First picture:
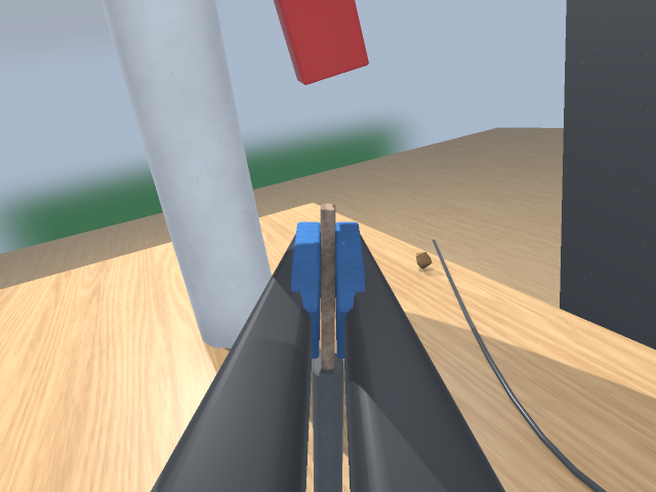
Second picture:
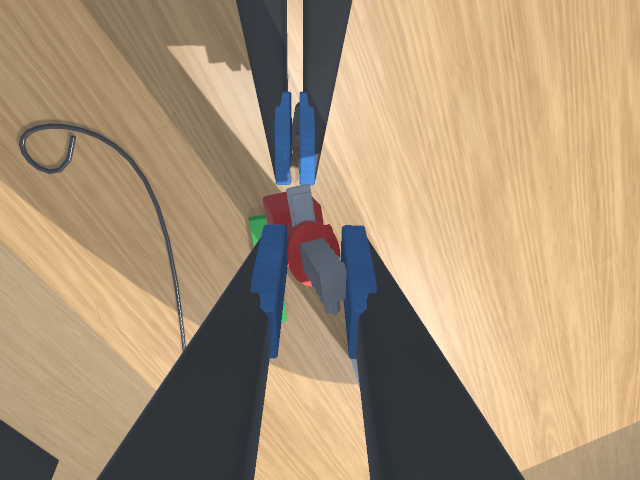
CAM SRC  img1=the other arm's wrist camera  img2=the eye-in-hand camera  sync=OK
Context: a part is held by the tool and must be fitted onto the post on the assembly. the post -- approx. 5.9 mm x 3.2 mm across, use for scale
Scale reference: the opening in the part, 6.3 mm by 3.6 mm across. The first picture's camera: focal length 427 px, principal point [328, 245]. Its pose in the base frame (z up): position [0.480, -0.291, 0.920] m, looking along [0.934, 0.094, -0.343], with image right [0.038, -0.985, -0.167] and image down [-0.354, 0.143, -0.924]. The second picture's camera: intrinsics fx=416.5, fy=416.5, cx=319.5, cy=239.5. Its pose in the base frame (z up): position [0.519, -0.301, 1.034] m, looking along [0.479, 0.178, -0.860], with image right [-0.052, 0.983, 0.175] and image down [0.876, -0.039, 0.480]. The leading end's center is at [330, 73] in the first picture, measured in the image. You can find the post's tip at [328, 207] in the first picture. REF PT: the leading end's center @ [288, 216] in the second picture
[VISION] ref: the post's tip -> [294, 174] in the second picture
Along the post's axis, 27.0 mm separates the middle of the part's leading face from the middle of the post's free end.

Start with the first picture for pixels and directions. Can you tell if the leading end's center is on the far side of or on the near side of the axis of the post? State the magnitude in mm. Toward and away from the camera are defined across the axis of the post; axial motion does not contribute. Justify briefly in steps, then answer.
The first picture: leading end at [330, 73], post at [328, 207]
The second picture: leading end at [288, 216], post at [294, 174]
Let g be the gap along the axis, d the offset away from the first picture's camera, and s the offset to the right in the first picture
s ≈ 0.6 mm
In the first picture it looks 27.0 mm out along the axis: 0.97 g + 0.26 d = 27.0
In the second picture it looks 12.6 mm out along the axis: 0.35 g + 0.93 d + 0.13 s = 12.6
Solving: g = 26.9 mm, d = 3.3 mm
So: Far side, 3.3 mm
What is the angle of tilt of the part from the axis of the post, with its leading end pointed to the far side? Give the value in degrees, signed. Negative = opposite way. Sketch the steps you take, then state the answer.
If it were straight, the part would be seen about 92° from end-on
It's seen about 86° from end-on
Its back end leans 92 - 86 = 6° to the near side, so its leading end points to the far side
So: 6
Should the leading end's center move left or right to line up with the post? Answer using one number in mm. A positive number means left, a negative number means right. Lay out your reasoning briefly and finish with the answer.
Leading end at [330, 73], post at [328, 207]
Gap along the axis ≈ 27.0 mm
Pushed straight on, it lands at [330, 203]
Its miss has a component of 2.7 px right
Scale that way ≈ 4.52 px/mm
Offset = 2.7 / 4.52 = 0.6 mm
So: 0.6
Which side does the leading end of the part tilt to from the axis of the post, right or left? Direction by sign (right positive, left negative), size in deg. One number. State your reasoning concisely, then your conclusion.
Leading end at [330, 73]
10 mm back along its center line: [316, 20]
If it were straight, that would be at [331, 18]
The difference has a component of 14.3 px left
At about 5.16 px/mm, that's 14.3 / 5.16 = 2.8 mm
Its back end leans asin(2.8 / 10) = 16° that way, so its leading end points right
So: 16
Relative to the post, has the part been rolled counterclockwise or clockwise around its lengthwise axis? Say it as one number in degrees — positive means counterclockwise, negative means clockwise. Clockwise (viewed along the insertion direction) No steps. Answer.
8
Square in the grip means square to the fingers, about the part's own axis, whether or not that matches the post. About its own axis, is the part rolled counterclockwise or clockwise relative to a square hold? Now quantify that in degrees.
Counterclockwise, 9°
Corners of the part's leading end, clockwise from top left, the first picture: [297, 81], [353, 63], [370, 64], [304, 85]
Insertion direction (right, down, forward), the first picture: [0.00, 0.94, 0.35]
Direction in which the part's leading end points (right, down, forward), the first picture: [0.28, 0.86, 0.43]
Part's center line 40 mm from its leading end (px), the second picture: [329, 278]
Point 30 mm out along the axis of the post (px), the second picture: [289, 210]
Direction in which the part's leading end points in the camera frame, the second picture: [-0.29, -0.38, 0.88]
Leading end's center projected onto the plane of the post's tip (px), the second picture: [292, 183]
